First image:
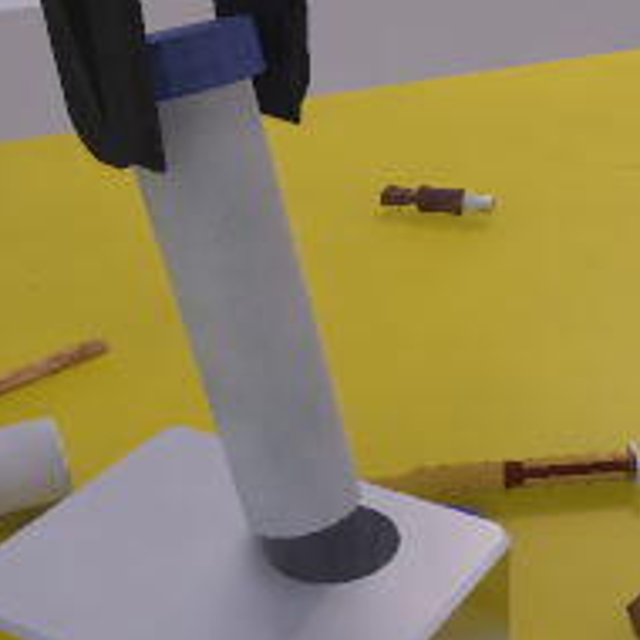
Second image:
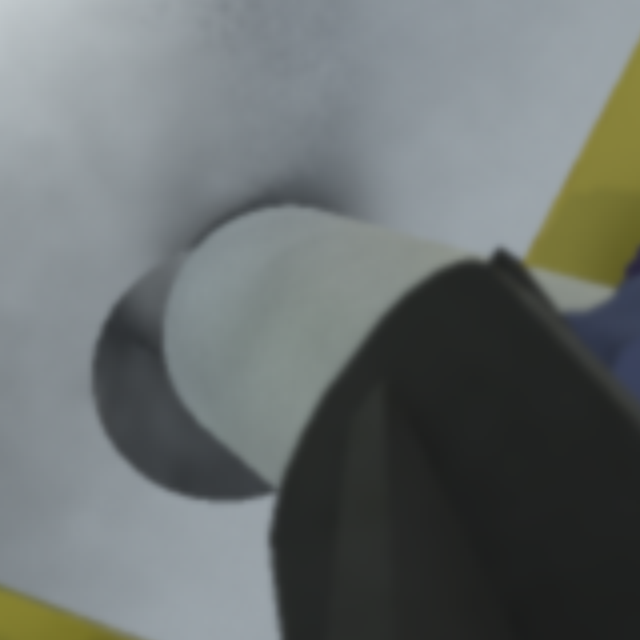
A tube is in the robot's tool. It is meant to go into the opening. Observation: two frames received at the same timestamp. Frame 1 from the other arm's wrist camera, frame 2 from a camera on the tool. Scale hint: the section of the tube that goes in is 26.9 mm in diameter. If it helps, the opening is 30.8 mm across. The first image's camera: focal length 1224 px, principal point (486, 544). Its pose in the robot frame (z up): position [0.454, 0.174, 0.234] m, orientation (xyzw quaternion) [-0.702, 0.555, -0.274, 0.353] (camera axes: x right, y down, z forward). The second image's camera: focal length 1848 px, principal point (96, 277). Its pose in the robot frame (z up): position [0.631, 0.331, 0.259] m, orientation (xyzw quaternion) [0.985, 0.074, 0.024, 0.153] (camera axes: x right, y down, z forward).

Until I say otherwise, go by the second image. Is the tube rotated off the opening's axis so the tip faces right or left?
Left
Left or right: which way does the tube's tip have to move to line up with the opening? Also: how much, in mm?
Left, 7.2 mm
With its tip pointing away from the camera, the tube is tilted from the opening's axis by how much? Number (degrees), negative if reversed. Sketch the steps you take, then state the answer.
Tip at (283, 330)
20 mm back along its center line: (337, 358)
If it were straight, that would be at (308, 398)
The difference has a component of 27.5 px towards the camera
At about 9.52 px/mm, that's 27.5 / 9.52 = 2.9 mm
Its back end leans asin(2.9 / 20) = 8° that way, so its tip points away from the camera
So: 8
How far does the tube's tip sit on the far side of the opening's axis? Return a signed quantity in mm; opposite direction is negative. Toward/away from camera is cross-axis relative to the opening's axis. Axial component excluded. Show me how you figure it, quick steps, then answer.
The second image: tip at (283, 330), opening at (229, 376)
The first image: tip at (305, 511), opening at (332, 542)
Let g be the gap along the axis, d the offset away from the second image's camera, and s the offset to the right in the second image
s ≈ 7.2 mm
In the second image it looks -3.3 mm out along the axis: 0.37 g + 0.93 d - 0.04 s = -3.3
In the first image it looks 7.5 mm out along the axis: 0.8 g + 0.04 d + 0.59 s = 7.5
Solving: g = 4.3 mm, d = -5.0 mm
So: -5.0
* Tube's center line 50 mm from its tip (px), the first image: (244, 302)
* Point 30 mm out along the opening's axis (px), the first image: (321, 429)
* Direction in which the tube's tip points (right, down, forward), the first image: [0.19, 0.87, 0.46]
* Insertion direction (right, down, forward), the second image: [-0.03, -0.31, 0.95]
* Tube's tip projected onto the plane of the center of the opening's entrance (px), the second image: (278, 317)
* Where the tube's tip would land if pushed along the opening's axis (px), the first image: (307, 527)
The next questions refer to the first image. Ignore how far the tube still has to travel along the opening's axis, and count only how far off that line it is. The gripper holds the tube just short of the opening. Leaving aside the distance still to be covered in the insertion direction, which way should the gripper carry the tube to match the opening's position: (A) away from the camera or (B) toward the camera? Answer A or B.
B
